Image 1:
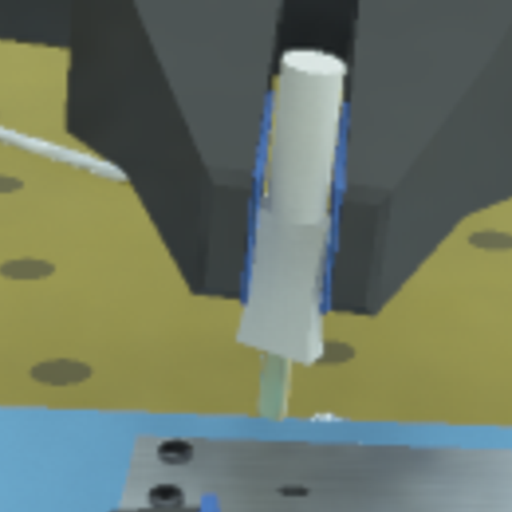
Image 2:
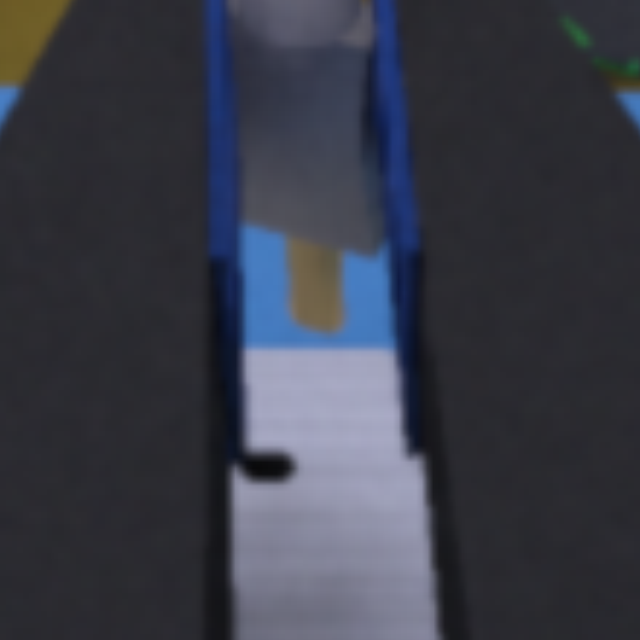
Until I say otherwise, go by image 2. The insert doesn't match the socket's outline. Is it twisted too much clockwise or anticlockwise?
clockwise
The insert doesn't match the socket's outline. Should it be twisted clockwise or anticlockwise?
anticlockwise
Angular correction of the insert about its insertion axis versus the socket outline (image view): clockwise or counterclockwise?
counterclockwise
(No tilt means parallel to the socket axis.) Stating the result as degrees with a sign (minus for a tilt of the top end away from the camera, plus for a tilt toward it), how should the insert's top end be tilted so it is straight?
+3°
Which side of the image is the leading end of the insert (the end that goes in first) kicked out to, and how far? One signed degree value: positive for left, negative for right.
-5°
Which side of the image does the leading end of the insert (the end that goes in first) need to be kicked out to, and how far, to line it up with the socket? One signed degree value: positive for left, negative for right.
5°
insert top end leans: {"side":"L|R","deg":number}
{"side":"L","deg":5}
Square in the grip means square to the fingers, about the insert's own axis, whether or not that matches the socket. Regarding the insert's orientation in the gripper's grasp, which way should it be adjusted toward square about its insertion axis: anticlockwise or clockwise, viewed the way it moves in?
Anticlockwise
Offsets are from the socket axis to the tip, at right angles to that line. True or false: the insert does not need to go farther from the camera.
True
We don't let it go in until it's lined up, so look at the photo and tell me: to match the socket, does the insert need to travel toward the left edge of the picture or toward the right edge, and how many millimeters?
Toward the left edge, 3 mm
